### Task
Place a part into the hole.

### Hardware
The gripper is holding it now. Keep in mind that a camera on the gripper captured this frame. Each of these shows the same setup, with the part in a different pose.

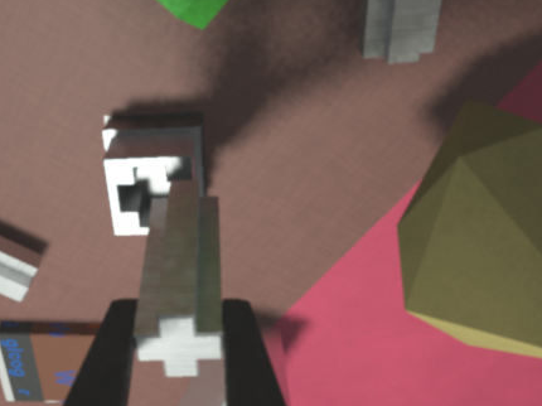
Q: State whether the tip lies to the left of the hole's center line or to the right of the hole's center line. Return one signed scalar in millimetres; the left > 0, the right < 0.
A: -10.0

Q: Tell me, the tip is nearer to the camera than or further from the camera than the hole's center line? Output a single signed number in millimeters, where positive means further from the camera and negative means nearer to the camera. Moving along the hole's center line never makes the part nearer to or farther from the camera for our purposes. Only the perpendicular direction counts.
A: -2.0

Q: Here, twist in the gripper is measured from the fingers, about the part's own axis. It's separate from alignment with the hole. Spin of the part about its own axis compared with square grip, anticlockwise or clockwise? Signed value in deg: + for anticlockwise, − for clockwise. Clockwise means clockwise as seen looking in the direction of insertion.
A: 2.9

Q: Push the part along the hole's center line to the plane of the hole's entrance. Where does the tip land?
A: (187, 195)

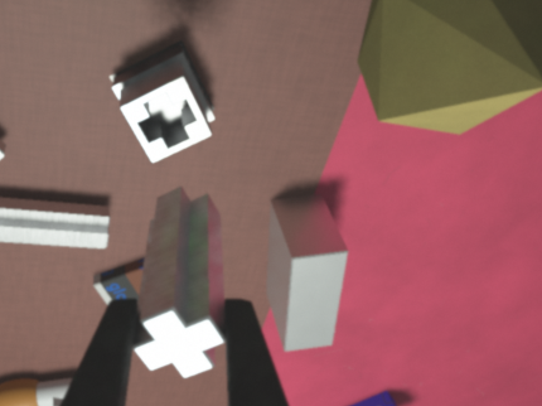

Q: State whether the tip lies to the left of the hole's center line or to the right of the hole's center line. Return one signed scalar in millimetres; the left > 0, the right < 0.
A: -1.7

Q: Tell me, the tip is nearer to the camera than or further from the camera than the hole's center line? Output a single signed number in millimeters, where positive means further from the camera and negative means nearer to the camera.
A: 1.0

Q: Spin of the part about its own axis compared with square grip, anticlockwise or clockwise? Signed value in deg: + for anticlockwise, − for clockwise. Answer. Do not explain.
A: 27.7

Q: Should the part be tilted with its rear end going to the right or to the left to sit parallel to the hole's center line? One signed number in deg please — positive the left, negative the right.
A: -5.5

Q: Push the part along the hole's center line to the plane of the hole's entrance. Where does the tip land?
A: (172, 123)

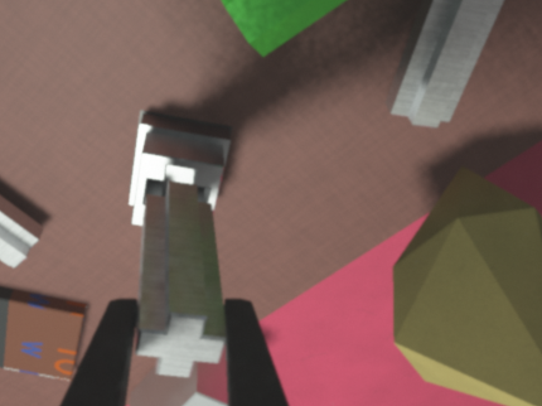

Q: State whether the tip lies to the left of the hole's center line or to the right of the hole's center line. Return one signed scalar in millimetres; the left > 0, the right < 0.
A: -0.5

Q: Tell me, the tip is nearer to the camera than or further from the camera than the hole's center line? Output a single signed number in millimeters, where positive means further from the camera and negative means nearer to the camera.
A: -5.2

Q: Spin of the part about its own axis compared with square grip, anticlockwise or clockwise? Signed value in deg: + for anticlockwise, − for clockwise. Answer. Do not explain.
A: -11.2

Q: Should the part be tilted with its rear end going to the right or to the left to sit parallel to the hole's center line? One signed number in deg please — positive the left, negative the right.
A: 3.1

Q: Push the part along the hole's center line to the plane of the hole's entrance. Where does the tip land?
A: (179, 181)

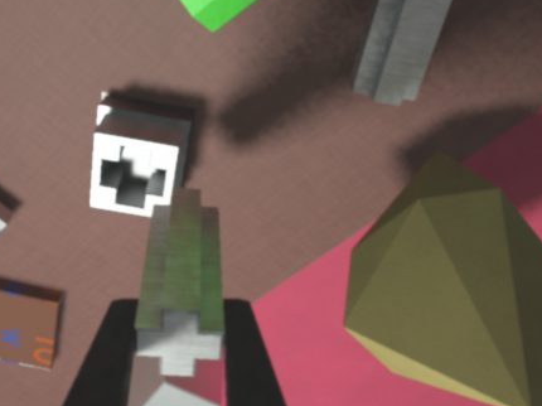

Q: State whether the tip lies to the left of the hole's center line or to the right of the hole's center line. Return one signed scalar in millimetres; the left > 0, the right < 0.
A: -17.6

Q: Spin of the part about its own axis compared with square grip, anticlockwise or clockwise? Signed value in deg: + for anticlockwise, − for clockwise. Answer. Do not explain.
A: -3.8

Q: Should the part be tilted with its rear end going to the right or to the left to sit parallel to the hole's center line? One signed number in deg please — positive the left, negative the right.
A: 3.1

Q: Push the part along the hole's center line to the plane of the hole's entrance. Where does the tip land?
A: (189, 189)

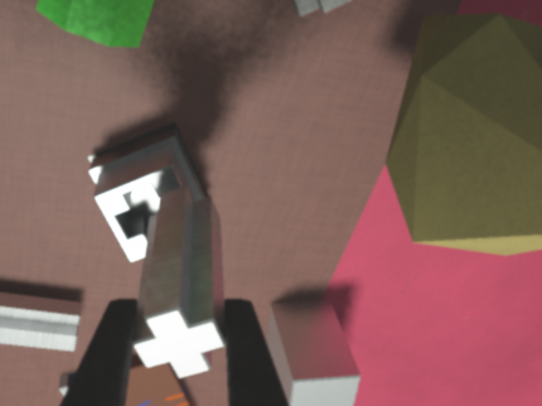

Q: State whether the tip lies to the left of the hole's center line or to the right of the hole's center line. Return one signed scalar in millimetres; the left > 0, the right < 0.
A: -10.1

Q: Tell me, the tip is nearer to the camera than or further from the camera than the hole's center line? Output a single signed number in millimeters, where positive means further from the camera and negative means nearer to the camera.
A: -4.8

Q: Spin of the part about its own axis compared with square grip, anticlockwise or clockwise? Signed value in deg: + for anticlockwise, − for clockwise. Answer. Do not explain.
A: 21.1

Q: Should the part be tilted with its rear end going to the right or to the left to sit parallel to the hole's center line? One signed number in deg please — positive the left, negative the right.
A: -4.1

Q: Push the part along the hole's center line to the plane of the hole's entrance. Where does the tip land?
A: (183, 200)

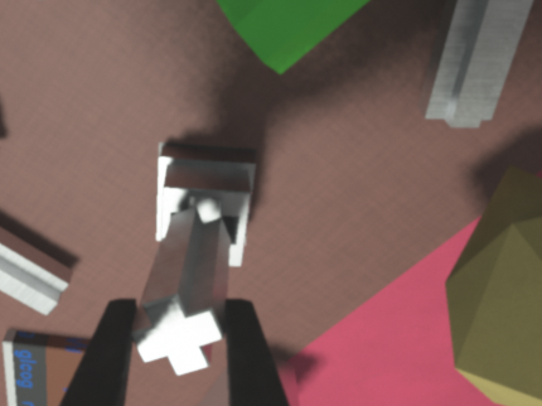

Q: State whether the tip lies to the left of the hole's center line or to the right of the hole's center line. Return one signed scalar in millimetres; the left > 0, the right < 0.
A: 2.1

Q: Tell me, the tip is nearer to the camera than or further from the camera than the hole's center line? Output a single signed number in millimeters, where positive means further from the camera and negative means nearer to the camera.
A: 0.5

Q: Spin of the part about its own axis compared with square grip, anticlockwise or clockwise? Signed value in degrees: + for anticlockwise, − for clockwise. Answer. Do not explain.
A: 21.8

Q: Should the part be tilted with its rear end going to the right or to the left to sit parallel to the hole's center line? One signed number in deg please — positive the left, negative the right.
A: -3.3

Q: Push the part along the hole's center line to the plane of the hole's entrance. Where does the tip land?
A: (196, 230)

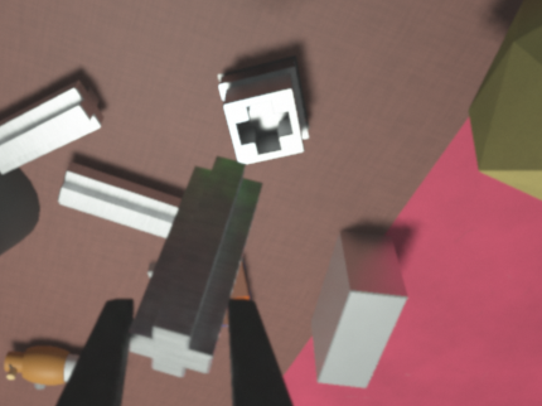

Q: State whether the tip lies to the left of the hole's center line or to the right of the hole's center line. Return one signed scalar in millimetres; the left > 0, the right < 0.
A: 10.2

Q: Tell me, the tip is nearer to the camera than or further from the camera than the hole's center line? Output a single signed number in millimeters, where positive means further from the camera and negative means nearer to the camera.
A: -13.1

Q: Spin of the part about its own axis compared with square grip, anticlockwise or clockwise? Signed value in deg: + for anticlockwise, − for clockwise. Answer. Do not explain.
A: -5.2

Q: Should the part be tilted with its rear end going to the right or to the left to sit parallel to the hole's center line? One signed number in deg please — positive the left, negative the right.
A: -9.9

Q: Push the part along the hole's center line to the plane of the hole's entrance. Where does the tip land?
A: (238, 92)

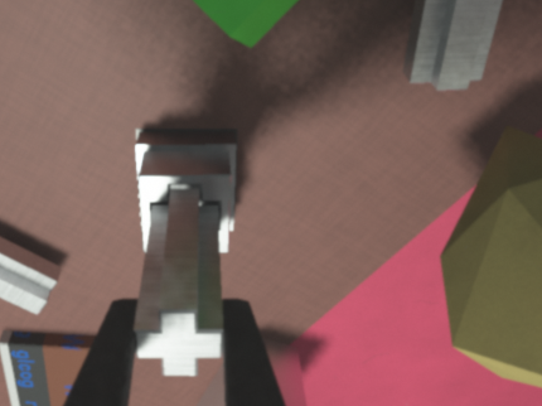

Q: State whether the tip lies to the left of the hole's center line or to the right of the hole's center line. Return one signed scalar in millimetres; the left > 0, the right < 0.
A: 0.0

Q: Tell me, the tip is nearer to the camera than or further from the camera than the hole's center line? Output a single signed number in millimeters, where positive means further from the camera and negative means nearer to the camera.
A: 0.0

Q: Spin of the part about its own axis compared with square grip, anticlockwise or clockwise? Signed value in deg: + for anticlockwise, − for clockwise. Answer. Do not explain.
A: 0.0

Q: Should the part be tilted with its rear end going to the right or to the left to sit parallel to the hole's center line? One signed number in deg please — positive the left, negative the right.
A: 0.0

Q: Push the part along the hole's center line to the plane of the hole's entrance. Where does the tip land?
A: (185, 216)
